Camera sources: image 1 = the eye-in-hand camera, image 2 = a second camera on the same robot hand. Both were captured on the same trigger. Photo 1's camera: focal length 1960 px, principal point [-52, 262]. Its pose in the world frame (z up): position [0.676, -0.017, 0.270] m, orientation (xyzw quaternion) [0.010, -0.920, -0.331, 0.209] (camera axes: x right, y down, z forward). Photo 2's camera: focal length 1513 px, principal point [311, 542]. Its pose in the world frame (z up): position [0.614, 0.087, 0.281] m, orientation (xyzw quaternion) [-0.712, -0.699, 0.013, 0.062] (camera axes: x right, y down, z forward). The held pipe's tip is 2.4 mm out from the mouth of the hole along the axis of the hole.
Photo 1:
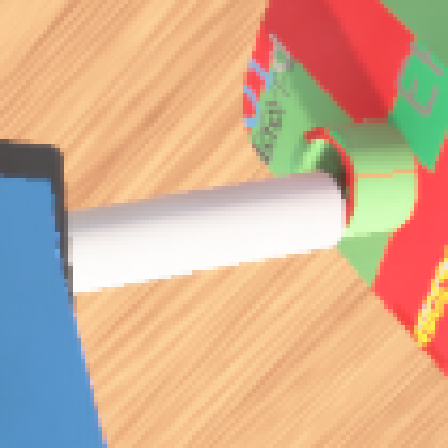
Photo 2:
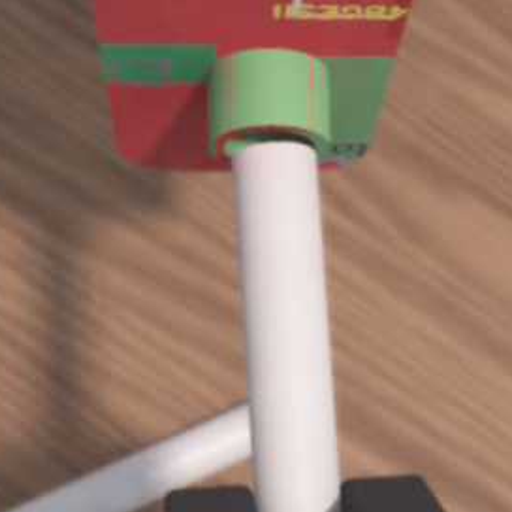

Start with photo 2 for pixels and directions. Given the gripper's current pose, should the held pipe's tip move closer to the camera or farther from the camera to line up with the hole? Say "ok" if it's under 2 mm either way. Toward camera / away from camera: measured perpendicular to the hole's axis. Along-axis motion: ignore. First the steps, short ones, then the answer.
Photo 2: tip at [273, 157], hole at [269, 148]
Photo 1: tip at [322, 208], hole at [323, 182]
Let g be the gap along the axis, d the offset away from photo 2's camera, and s the offset to the right in photo 2
s ≈ 0.4 mm
In photo 2 it looks 0.9 mm out along the axis: 0.94 g + 0.35 d = 0.9
In photo 1 it looks 2.6 mm across the axis (down is positive): -0.61 d + 0.8 s = 2.6
Solving: g = 2.3 mm, d = -3.7 mm
So: farther

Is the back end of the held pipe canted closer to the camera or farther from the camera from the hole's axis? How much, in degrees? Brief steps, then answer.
If it were straight, the held pipe would be seen about 70° from end-on
It's seen about 70° from end-on
Its back end leans 70 - 70 = 0°
So: 0°

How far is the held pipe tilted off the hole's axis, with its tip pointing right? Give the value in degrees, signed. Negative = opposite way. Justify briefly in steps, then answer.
Tip at [273, 157]
30 mm back along its center line: [295, 469]
If it were straight, that would be at [279, 470]
The difference has a component of 15.9 px right
At about 10.73 px/mm, that's 15.9 / 10.73 = 1.5 mm
Its back end leans asin(1.5 / 30) = 3° that way, so its tip points left
So: -3

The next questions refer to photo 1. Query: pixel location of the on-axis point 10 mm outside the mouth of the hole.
[241, 193]

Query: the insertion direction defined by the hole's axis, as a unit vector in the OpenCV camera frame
[0.91, -0.12, 0.39]

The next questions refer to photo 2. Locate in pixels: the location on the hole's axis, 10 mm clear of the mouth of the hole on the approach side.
[271, 247]

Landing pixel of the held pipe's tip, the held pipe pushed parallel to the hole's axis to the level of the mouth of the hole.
[273, 133]

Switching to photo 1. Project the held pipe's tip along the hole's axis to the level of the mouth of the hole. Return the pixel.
[341, 205]

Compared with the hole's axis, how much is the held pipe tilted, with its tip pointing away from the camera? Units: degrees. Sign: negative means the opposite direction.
-2

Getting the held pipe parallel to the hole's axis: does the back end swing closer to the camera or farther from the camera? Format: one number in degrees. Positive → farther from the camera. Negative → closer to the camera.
-2

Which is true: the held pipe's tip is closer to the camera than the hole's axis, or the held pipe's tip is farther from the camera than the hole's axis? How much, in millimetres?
2.8 mm closer
